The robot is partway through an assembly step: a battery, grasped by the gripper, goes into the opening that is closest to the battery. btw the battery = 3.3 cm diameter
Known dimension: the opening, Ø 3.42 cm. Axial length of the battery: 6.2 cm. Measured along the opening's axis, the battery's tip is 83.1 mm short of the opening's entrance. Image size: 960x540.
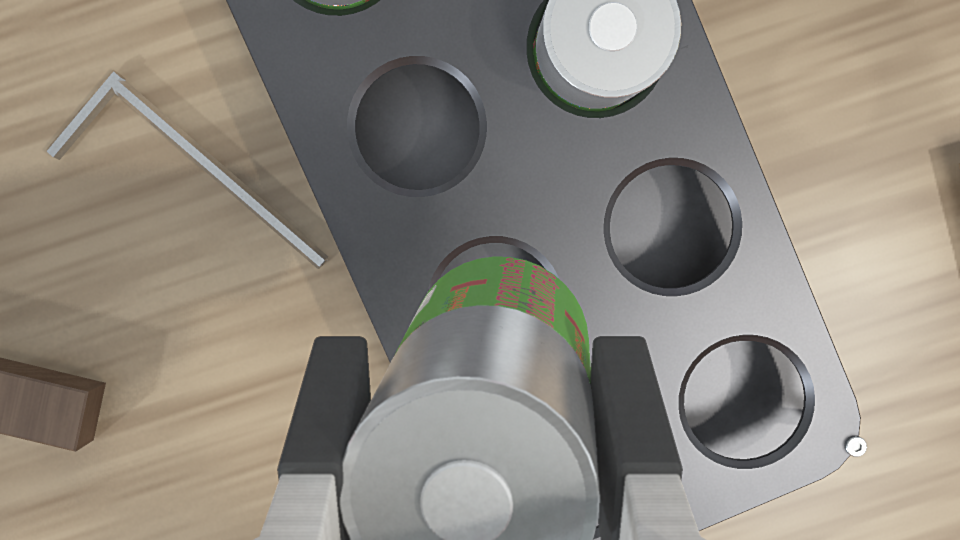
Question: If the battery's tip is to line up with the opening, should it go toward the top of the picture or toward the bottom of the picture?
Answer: down
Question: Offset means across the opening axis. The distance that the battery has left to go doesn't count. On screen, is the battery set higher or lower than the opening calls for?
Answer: higher
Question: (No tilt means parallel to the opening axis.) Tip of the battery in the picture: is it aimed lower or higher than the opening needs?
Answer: higher
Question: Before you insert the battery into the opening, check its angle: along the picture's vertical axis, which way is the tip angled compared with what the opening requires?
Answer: Up
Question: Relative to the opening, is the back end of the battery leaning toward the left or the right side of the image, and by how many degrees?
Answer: Toward the left side, 5 degrees
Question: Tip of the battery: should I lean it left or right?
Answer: Left.
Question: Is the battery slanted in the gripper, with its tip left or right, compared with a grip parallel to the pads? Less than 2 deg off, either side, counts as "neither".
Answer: right
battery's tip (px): [500, 340]
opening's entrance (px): [495, 304]
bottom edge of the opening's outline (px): [495, 365]
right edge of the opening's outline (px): [556, 304]
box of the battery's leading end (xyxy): [414, 256, 588, 421]
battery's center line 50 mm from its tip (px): [475, 461]
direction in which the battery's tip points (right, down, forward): [0.09, -0.26, 0.96]
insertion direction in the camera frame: [0.00, -0.08, 1.00]
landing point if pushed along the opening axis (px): [493, 293]
